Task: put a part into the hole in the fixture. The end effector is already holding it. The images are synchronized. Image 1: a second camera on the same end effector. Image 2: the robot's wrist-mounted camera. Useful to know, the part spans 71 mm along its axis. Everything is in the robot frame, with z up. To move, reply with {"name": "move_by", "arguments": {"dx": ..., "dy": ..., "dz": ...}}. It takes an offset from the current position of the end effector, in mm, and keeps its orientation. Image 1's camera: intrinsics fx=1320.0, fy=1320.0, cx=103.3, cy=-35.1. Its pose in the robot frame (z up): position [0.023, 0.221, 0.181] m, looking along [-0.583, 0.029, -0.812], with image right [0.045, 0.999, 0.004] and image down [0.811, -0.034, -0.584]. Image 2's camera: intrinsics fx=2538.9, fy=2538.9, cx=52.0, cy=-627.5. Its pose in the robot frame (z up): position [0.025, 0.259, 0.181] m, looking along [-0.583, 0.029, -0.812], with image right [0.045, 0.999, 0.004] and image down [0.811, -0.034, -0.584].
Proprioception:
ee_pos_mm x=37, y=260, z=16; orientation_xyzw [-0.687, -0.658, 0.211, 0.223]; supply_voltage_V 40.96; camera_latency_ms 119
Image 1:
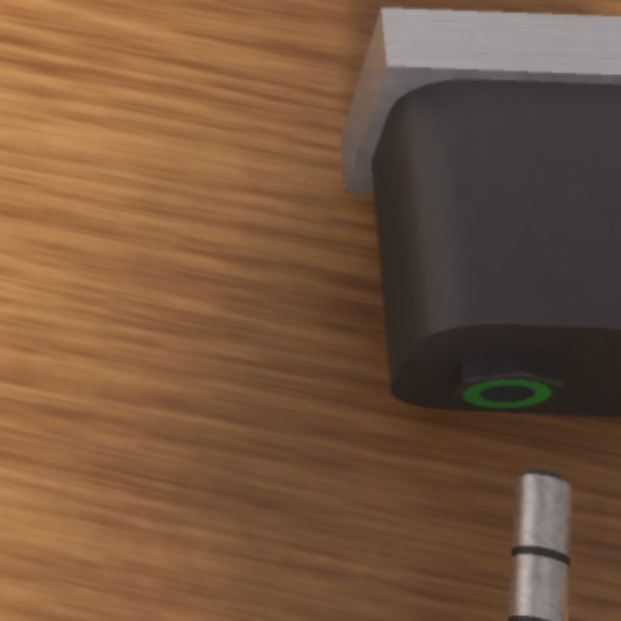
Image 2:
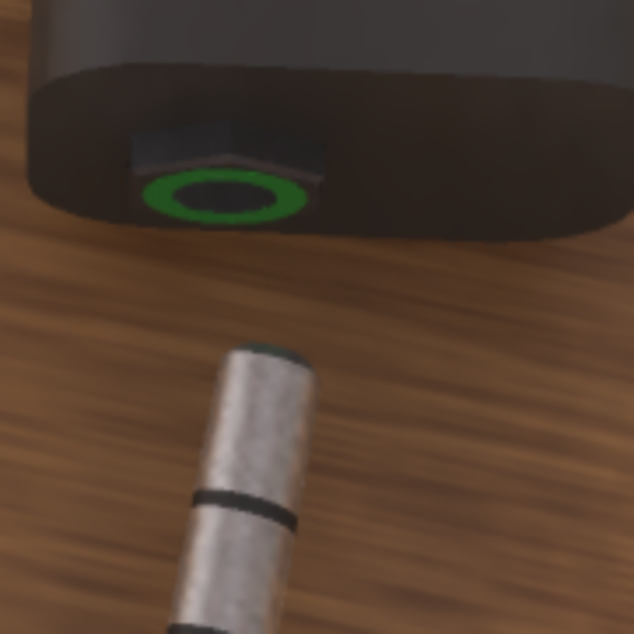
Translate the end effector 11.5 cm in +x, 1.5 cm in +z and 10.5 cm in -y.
{"name": "move_by", "arguments": {"dx": 115, "dy": -105, "dz": 15}}
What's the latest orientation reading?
[-0.687, -0.658, 0.211, 0.223]
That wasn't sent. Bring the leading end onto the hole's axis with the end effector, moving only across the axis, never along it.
{"name": "move_by", "arguments": {"dx": 0, "dy": -3, "dz": 0}}
